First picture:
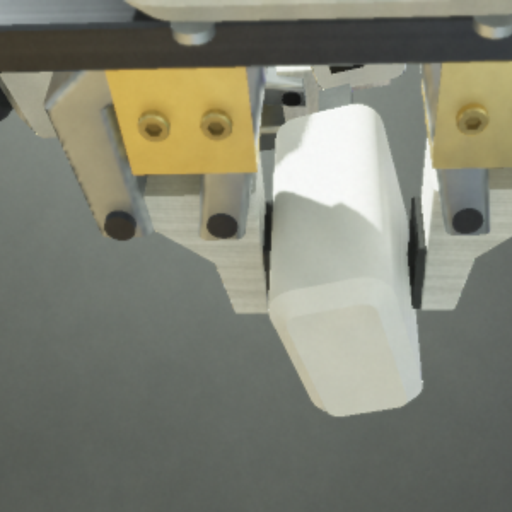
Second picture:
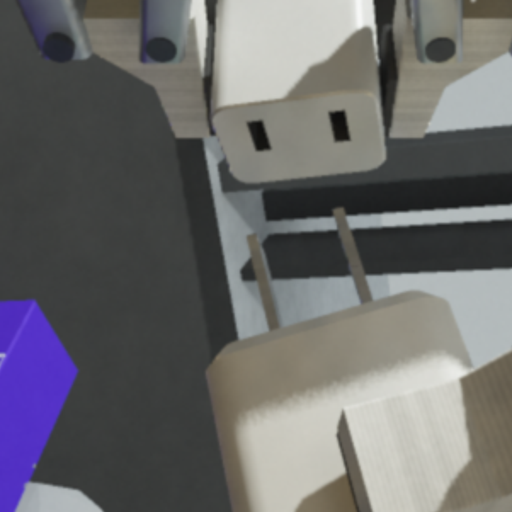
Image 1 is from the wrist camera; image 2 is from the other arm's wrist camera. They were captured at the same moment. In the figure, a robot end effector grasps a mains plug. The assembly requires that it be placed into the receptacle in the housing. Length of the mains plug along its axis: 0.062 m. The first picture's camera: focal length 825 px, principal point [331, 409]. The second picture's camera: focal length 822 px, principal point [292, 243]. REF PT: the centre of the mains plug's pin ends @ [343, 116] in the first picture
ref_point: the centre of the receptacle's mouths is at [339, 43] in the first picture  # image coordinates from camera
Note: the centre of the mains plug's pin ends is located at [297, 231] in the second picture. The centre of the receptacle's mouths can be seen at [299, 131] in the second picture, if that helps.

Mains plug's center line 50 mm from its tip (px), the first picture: [348, 306]
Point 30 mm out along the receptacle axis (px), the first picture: [344, 162]
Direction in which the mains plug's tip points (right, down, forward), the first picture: [-0.01, -0.82, 0.57]
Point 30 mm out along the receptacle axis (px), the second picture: [301, 301]
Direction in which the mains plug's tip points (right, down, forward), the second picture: [-0.23, -0.82, 0.52]
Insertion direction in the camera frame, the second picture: [-0.01, -0.85, 0.53]
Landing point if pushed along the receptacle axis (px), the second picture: [296, 131]
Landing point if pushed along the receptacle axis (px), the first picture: [339, 45]

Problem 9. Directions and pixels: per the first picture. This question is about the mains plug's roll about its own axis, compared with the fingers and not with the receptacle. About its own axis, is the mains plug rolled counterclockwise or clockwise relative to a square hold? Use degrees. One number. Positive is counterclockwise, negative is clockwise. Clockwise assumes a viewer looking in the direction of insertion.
+14.0

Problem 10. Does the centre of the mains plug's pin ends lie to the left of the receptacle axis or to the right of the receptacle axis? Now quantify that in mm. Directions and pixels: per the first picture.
Right, 0.1 mm

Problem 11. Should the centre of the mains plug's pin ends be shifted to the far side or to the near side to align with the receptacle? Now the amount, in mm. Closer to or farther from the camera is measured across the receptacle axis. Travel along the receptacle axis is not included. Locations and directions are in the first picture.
Near side, 0.4 mm

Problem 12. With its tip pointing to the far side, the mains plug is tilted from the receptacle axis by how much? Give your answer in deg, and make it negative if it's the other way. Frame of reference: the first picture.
+12.9

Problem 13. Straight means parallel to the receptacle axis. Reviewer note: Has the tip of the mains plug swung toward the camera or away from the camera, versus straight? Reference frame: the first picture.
The tip has swung 12.9° away from the camera.

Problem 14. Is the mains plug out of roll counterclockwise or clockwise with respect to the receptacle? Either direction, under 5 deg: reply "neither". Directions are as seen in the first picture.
neither
